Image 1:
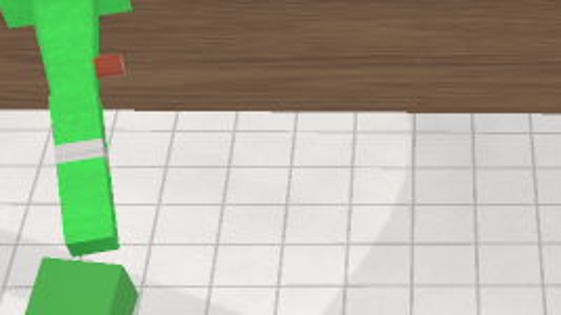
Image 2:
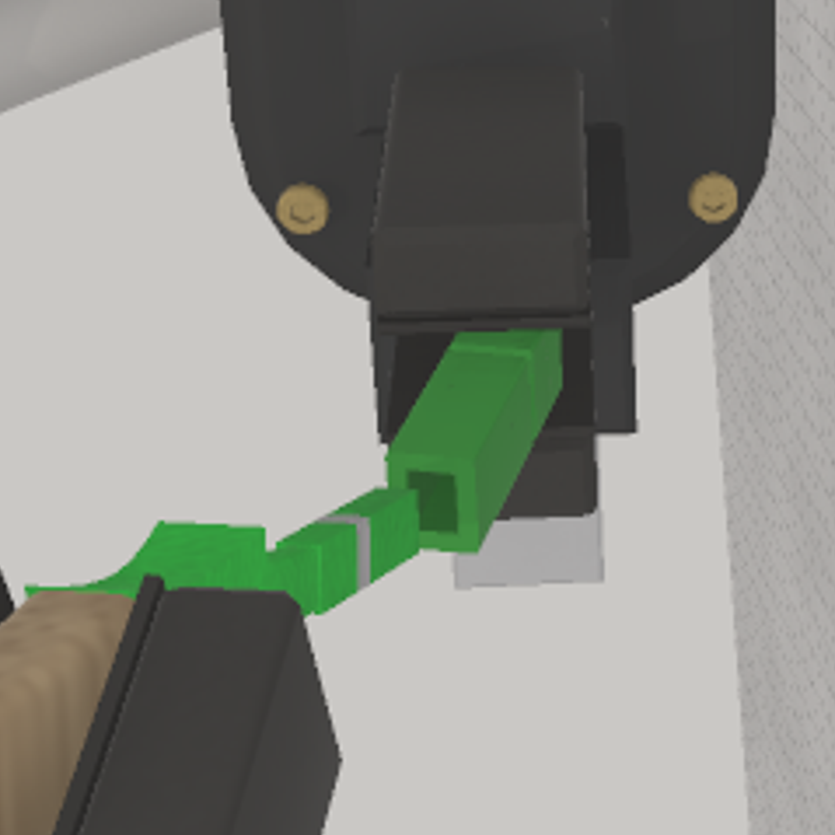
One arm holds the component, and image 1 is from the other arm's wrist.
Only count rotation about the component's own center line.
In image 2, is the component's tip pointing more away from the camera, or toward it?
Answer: away
